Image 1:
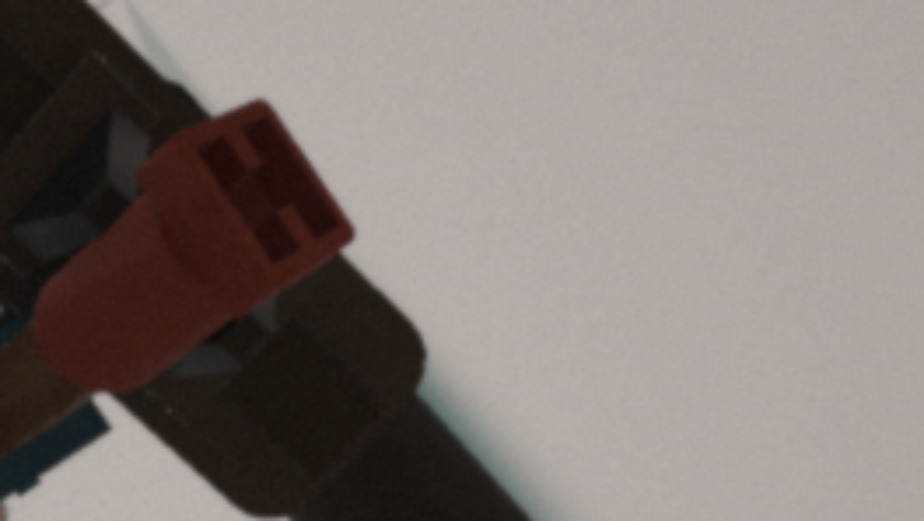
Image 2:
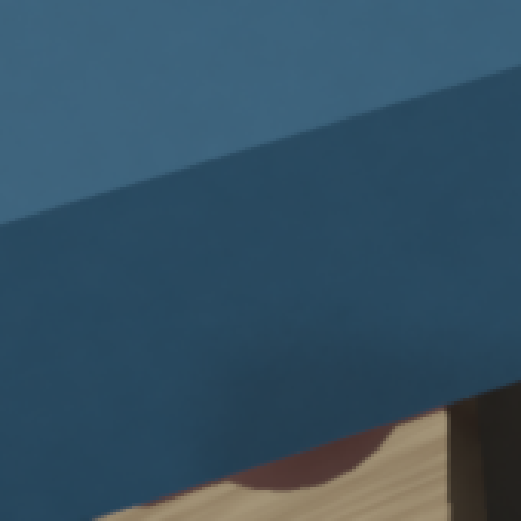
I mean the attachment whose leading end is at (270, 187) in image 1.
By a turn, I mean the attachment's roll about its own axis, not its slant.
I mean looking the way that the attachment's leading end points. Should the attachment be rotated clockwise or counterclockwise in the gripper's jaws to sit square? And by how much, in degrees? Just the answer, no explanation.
Clockwise, 19°
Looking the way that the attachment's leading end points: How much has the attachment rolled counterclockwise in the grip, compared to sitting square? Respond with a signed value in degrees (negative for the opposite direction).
+19
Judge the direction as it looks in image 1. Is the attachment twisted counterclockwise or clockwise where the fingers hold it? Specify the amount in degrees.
Clockwise, 19°
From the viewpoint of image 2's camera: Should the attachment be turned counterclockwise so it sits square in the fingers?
No
